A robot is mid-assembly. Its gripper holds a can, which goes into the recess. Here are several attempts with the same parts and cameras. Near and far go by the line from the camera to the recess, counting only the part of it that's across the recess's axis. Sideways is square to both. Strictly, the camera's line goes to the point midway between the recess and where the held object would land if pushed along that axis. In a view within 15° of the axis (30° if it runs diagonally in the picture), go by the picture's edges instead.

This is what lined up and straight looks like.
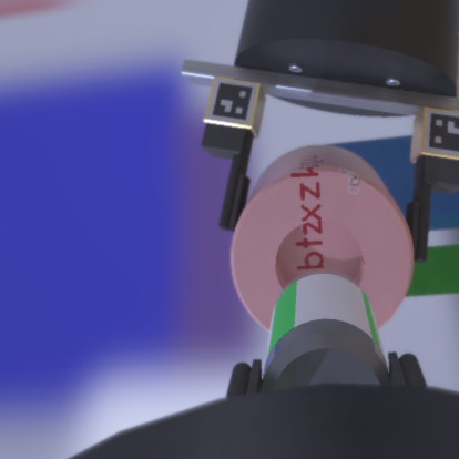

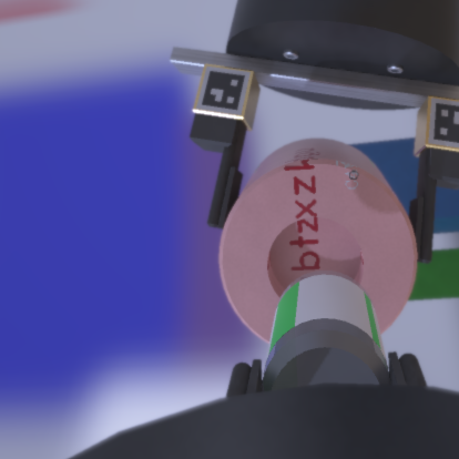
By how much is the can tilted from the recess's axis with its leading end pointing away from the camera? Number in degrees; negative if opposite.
+1
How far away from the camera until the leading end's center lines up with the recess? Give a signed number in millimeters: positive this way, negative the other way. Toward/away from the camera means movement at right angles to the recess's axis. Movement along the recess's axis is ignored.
-5.0
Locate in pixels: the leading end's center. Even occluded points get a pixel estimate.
x=325, y=316
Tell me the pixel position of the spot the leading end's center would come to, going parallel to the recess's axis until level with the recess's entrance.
x=323, y=283

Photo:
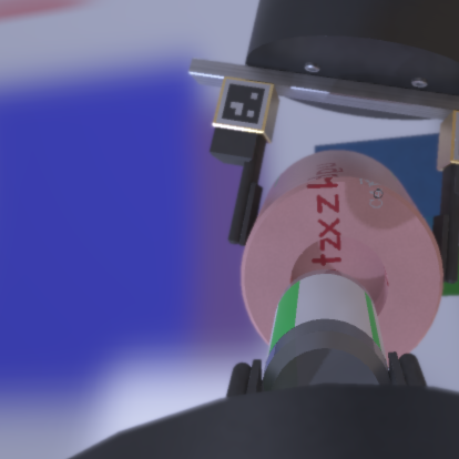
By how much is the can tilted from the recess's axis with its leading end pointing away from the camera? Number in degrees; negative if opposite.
0
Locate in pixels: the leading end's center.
x=325, y=315
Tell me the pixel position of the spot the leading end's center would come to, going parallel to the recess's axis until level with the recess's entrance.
x=325, y=285

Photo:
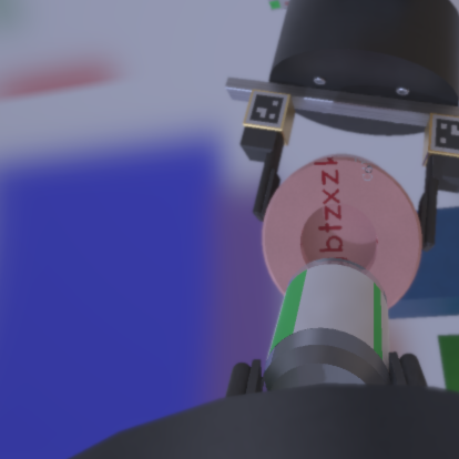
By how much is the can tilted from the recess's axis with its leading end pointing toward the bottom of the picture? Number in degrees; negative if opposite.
-21
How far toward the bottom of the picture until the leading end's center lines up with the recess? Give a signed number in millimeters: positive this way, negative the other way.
-1.9
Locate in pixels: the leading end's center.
x=336, y=298
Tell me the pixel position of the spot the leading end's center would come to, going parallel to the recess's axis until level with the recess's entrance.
x=339, y=249

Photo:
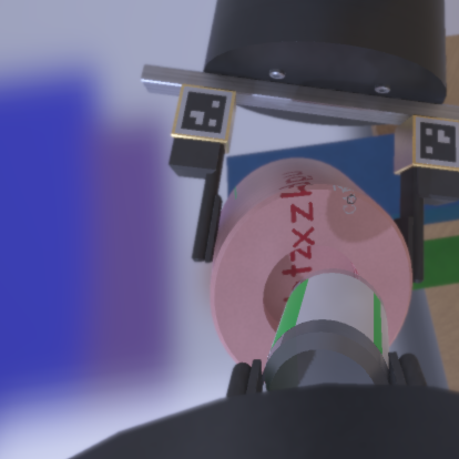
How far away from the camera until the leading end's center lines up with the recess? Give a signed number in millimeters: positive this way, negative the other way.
+0.6
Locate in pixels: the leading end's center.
x=336, y=314
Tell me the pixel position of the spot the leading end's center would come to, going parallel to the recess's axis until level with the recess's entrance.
x=324, y=287

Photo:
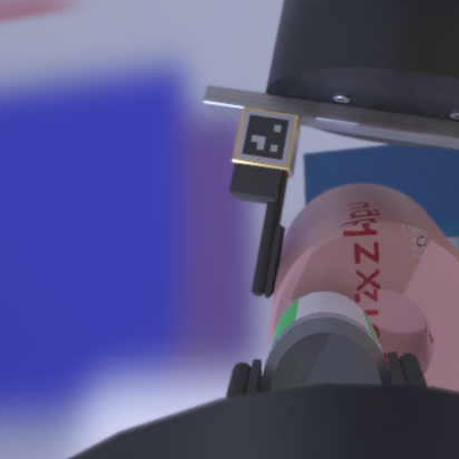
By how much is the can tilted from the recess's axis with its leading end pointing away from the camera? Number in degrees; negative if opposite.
+15
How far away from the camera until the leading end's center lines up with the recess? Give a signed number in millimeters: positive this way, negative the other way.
+4.1
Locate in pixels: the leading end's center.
x=324, y=342
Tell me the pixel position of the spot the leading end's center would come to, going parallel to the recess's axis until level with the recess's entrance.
x=324, y=336

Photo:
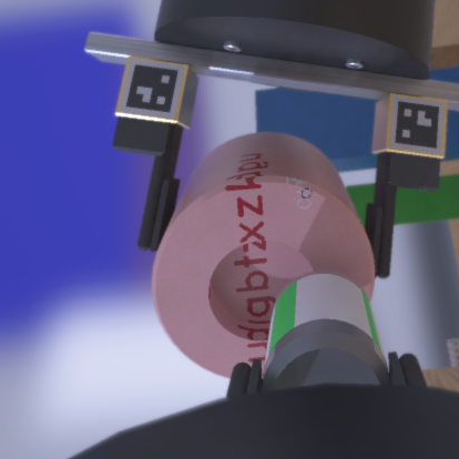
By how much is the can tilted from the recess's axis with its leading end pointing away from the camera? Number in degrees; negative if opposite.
+8
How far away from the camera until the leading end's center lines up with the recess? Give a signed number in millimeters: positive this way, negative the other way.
-4.6
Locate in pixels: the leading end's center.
x=322, y=315
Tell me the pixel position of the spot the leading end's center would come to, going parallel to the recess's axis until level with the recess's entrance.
x=319, y=300

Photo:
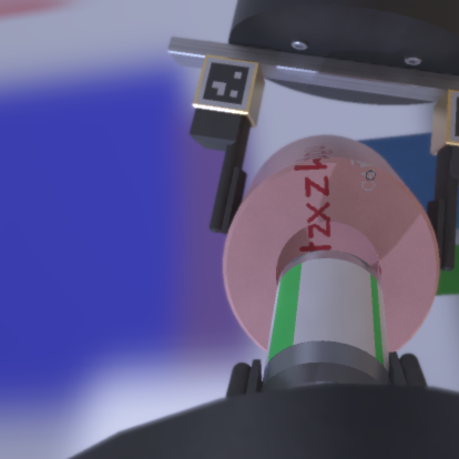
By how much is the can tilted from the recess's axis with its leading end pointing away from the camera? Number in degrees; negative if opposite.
-23
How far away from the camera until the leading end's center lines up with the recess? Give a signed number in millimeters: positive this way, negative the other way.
+2.2
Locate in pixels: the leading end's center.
x=330, y=282
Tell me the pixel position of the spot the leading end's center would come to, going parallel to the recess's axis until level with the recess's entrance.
x=328, y=265
